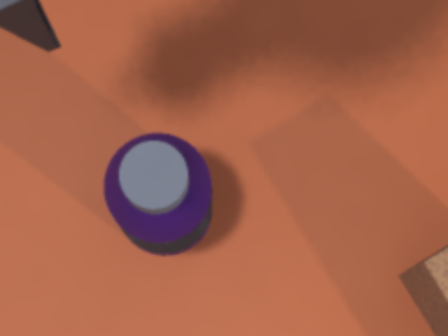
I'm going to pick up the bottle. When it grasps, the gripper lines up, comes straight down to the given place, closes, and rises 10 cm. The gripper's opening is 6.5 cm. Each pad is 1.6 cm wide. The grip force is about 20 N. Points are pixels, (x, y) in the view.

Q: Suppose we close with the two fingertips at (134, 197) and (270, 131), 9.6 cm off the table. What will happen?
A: A finger hits the bottle on the way in.
